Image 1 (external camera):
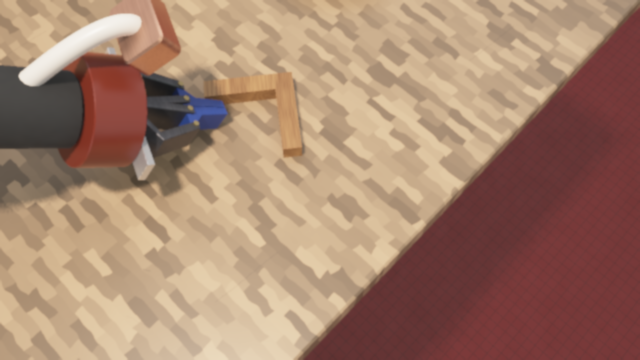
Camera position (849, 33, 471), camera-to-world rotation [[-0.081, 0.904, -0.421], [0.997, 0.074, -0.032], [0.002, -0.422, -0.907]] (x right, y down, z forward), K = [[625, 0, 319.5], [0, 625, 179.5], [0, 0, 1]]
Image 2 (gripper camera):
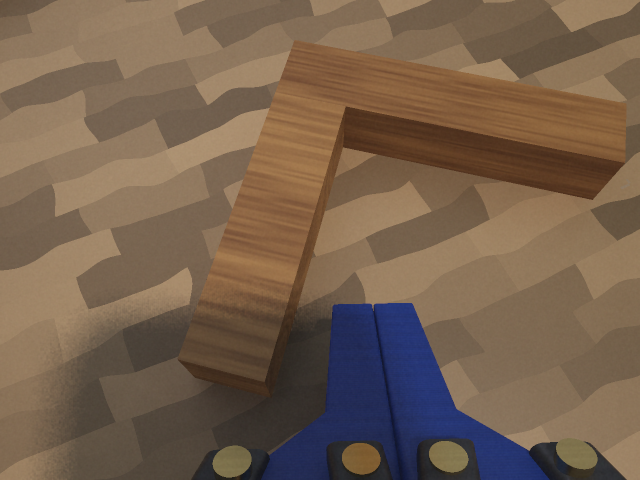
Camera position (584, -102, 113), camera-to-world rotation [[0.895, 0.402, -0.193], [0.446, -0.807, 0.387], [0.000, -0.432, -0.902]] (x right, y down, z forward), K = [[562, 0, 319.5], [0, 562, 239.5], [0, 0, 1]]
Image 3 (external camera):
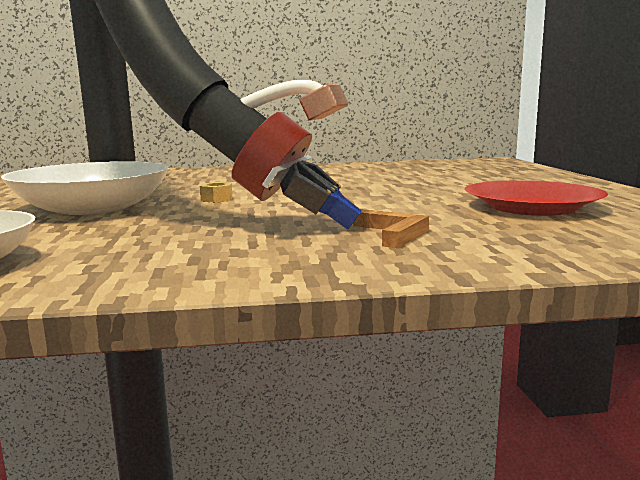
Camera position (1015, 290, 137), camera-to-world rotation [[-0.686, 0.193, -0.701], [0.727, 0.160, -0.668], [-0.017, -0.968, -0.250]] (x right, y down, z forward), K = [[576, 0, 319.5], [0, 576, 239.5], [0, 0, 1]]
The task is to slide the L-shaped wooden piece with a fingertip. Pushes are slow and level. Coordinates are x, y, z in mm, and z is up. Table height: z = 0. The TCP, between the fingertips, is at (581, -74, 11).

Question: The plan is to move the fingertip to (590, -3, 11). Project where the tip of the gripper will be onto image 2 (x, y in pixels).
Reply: (532, 93)

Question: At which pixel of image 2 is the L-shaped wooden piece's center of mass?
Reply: (371, 169)

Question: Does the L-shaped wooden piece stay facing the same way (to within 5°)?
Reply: No.
